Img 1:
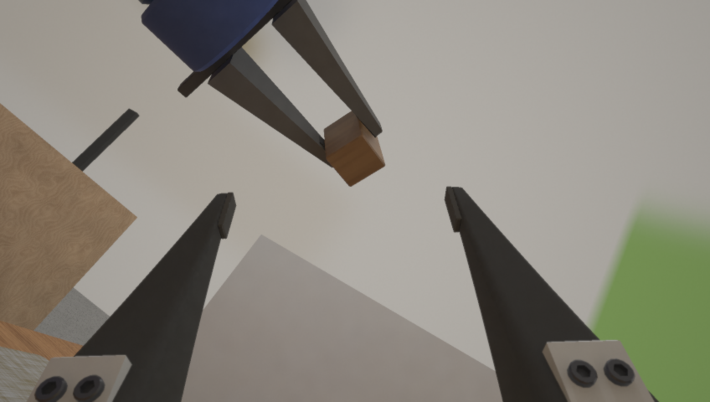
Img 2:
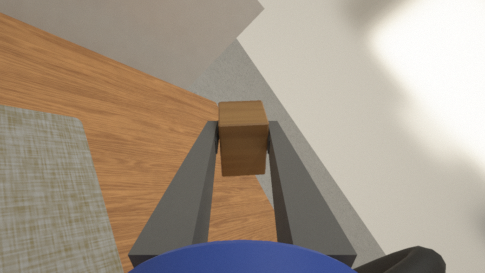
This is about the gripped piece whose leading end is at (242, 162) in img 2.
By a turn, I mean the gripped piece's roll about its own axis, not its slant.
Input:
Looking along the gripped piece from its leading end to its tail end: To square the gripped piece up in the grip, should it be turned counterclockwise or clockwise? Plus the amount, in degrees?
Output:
Counterclockwise, 5°
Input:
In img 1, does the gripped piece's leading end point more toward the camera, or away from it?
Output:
Toward
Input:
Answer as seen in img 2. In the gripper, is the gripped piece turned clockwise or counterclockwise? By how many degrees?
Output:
Counterclockwise, 5°
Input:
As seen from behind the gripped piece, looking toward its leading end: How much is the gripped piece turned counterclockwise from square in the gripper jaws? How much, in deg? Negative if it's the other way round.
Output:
5
